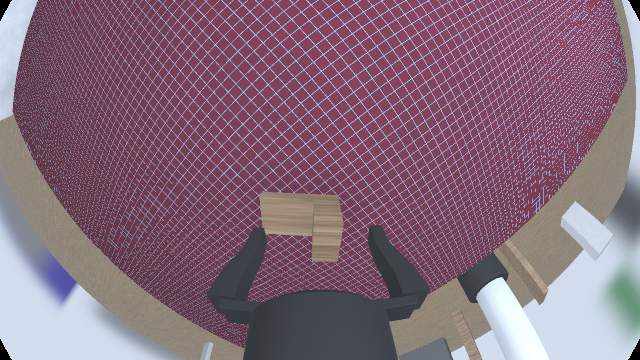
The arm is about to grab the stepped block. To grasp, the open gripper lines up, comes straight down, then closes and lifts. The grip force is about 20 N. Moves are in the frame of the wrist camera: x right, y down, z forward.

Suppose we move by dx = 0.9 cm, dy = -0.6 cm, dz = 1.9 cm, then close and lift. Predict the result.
It's held firmly, and lifts cleanly.
